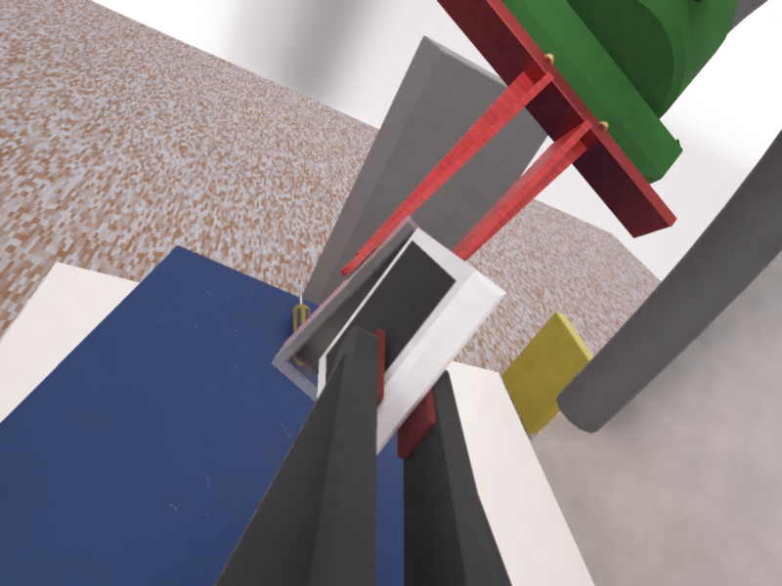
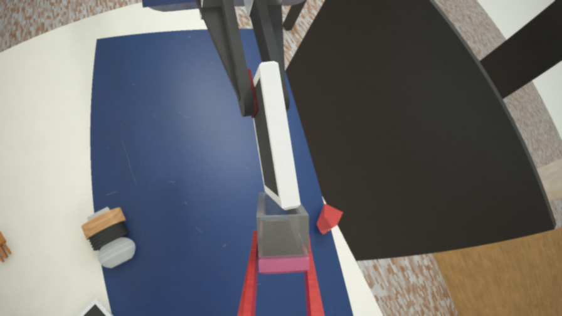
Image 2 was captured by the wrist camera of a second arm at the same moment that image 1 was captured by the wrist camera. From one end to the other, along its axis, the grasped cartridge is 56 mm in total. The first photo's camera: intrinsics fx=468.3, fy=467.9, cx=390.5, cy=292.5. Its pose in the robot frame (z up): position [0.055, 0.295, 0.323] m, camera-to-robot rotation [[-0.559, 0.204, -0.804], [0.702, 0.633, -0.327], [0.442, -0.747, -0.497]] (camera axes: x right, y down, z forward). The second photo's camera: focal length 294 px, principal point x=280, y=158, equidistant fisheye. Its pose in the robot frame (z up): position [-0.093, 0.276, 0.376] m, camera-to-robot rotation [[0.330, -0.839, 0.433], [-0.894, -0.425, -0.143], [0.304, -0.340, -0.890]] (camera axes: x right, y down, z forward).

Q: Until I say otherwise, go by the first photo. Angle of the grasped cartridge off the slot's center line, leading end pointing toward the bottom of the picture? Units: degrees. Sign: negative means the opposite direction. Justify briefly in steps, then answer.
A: Leading end at x=376, y=300
50 mm back along its center line: x=402, y=375
If it were straight, that would be at x=376, y=354
The difference has a component of 21.7 px toward the bottom of the picture
At about 5.15 px/mm, that's 21.7 / 5.15 = 4.2 mm
Its rear end leans asin(4.2 / 50) = 5° that way, so its leading end points toward the top of the picture
Final answer: -5
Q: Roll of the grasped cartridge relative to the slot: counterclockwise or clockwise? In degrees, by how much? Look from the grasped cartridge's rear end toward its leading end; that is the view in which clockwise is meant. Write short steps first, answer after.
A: Across its leading end, its midline runs from x=331, y=360 to x=424, y=237
Matched to the slot, that would run from x=323, y=355 to x=431, y=244
So it's rolled about 8° counterclockwise
Final answer: counterclockwise, 8 degrees
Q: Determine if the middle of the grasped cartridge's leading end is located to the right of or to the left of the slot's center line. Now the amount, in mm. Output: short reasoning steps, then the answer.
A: Leading end at x=376, y=300, slot at x=364, y=314
Gap along the axis ≈ 2.1 mm
Pushed straight in, it lands at x=376, y=299
Its miss has a component of 12.9 px right
Scale that way ≈ 3.4 px/mm
Offset = 12.9 / 3.4 = 3.8 mm
Final answer: right, 3.8 mm
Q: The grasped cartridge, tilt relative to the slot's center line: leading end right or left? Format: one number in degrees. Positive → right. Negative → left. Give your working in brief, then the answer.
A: Leading end at x=376, y=300
50 mm back along its center line: x=402, y=375
If it were straight, that would be at x=376, y=354
The difference has a component of 26.1 px right
At about 5.4 px/mm, that's 26.1 / 5.4 = 4.8 mm
Its rear end leans asin(4.8 / 50) = 6° that way, so its leading end points left
Final answer: -6
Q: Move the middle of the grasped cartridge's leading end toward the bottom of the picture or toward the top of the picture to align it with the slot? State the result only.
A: down
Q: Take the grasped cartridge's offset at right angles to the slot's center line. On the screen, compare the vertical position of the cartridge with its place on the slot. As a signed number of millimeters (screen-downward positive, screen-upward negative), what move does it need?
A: +4.5 mm
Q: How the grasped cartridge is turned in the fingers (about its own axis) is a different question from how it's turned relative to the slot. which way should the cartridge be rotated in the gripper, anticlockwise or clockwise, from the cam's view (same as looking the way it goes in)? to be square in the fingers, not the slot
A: anticlockwise
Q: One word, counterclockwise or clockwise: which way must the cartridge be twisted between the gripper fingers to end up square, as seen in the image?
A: counterclockwise
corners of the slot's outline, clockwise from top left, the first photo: x=411, y=234, x=443, y=265, x=318, y=390, x=287, y=362
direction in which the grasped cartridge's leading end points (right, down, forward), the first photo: [-0.12, -0.26, 0.96]
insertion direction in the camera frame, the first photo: [-0.03, -0.18, 0.98]
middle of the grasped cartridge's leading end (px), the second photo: x=280, y=199
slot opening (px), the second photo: x=278, y=201
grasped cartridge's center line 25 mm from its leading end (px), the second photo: x=271, y=144
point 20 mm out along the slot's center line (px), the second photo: x=277, y=159
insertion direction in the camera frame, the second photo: [0.03, 1.00, 0.04]
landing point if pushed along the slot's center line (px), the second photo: x=280, y=204
